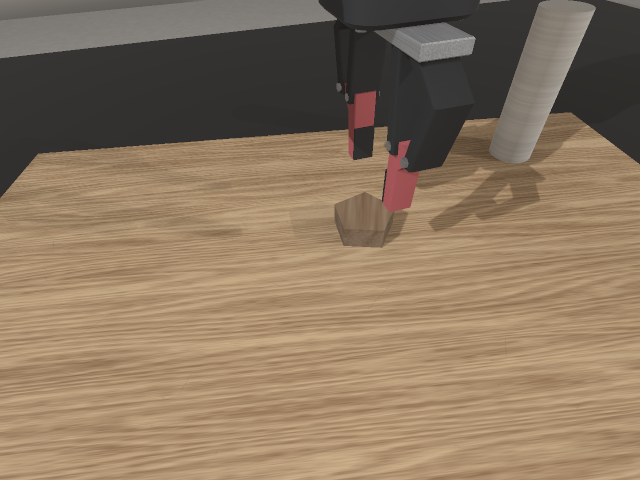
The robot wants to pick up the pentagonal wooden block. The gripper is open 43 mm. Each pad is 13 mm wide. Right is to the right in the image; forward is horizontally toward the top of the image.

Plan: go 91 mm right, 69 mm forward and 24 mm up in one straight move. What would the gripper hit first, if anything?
Nothing
